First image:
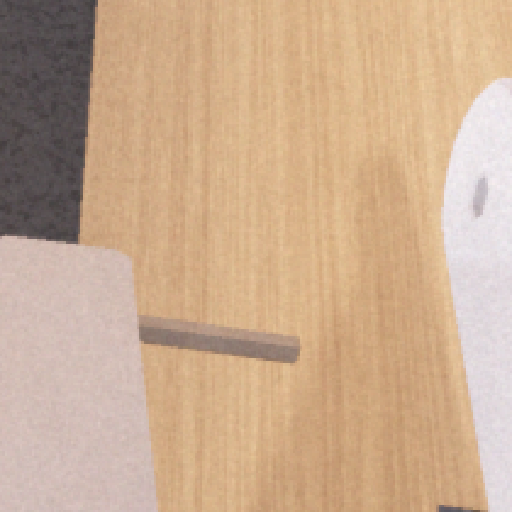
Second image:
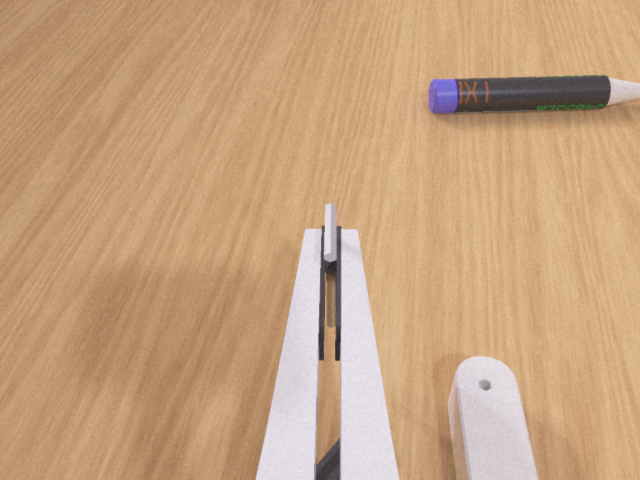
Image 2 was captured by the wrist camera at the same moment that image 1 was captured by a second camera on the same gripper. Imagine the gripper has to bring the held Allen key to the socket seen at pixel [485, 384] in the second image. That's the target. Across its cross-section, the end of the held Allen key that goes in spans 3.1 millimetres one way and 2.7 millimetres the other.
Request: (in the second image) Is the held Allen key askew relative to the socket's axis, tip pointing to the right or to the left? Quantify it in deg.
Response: Right, 0.8°
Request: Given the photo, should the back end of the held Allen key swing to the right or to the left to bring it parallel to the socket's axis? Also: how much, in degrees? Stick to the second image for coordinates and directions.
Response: Right, 0.8°
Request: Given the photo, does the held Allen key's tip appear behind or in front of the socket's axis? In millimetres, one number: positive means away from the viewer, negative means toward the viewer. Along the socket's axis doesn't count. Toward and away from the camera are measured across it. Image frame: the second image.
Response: 9
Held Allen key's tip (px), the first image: (297, 350)
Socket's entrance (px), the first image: (477, 196)
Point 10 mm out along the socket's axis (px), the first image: (353, 176)
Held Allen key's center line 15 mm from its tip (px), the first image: (156, 330)
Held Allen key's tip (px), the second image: (331, 324)
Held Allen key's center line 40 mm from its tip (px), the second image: (331, 219)
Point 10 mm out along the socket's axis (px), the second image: (492, 362)
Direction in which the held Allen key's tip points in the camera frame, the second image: [0.02, 0.71, 0.70]
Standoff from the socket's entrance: 2 mm
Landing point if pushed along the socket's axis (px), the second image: (331, 327)
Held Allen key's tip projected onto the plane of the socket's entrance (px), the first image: (312, 353)
